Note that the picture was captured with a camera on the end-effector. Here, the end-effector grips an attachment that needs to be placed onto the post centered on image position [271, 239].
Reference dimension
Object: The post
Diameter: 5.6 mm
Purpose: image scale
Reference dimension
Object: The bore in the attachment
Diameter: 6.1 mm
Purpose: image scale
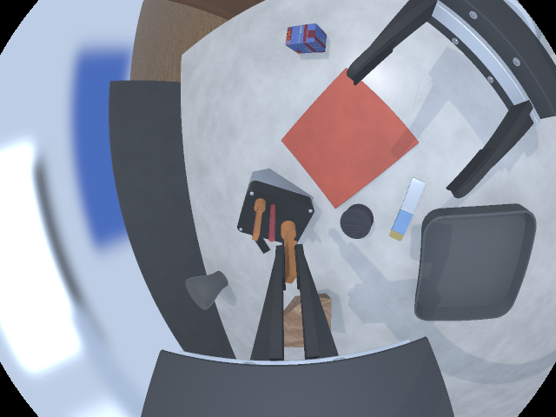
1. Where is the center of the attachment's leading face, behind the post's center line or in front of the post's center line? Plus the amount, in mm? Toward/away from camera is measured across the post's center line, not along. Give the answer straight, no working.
16.4 mm in front
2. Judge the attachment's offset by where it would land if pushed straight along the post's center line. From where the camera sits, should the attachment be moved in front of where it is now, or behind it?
behind
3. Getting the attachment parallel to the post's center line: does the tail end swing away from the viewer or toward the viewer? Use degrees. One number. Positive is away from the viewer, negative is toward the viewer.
3
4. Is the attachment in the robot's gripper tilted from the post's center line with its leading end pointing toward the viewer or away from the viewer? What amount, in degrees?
3° away
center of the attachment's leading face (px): (288, 226)
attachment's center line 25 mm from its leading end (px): (289, 246)
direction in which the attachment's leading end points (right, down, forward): [0.01, -0.52, 0.85]
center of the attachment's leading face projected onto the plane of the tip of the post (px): (288, 225)
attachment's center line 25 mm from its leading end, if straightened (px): (289, 247)
